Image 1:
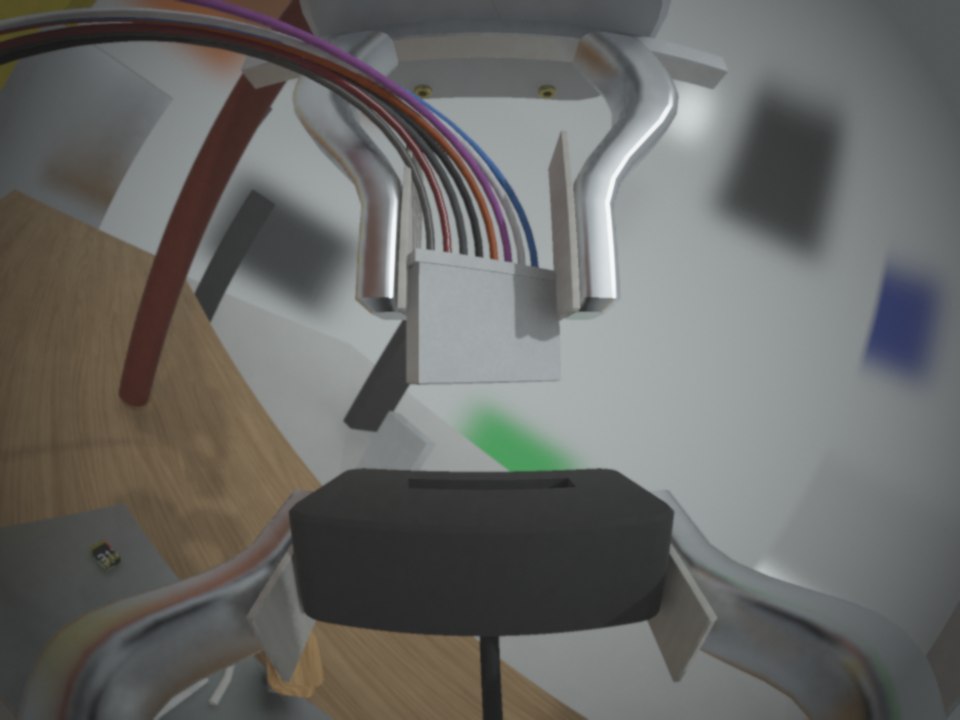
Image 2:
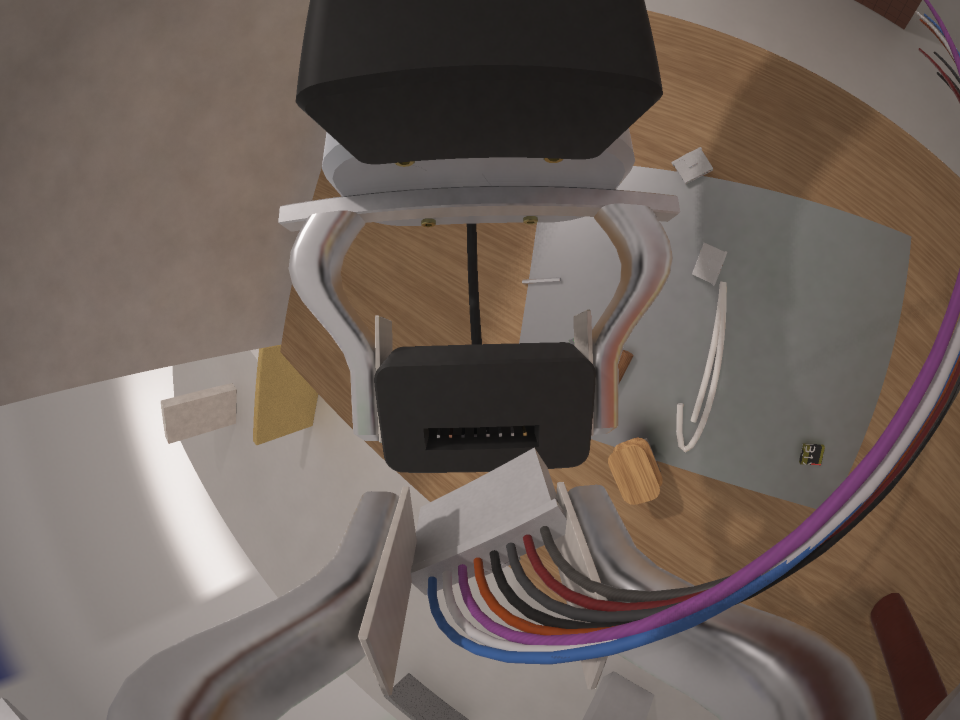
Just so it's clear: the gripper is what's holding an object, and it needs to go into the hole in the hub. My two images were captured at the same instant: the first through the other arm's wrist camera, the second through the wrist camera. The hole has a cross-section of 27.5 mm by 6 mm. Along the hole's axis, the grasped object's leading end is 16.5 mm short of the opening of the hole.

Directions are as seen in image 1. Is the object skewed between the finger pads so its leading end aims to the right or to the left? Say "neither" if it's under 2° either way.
neither
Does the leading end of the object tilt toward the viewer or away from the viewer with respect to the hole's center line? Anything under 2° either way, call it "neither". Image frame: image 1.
neither
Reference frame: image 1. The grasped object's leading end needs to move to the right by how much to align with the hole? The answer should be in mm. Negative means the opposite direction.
0
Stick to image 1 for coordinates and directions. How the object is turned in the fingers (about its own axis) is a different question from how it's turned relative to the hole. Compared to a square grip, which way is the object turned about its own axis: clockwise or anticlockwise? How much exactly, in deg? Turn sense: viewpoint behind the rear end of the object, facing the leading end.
30.2° anticlockwise
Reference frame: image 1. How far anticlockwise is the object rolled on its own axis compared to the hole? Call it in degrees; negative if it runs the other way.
30.2
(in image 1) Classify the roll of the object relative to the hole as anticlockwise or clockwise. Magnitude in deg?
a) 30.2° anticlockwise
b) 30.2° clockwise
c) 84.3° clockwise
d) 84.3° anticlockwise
a
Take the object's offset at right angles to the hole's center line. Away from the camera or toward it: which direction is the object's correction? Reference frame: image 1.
Toward the camera.
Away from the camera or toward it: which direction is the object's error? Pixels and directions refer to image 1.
Away from the camera.
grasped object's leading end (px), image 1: (489, 383)
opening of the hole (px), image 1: (488, 484)
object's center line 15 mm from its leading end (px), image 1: (487, 294)
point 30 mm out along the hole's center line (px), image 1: (488, 299)
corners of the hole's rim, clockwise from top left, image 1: (408, 478), (568, 478), (576, 487), (401, 487)
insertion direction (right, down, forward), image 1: [0.00, 1.00, -0.06]
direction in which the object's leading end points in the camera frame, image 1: [0.02, 1.00, -0.06]
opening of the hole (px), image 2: (481, 438)
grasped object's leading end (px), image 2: (482, 488)
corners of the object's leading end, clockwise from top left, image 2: (420, 506), (534, 446), (547, 466), (435, 523)
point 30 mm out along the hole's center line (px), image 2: (483, 518)
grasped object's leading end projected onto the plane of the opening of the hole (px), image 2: (481, 449)
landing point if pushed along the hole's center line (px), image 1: (489, 480)
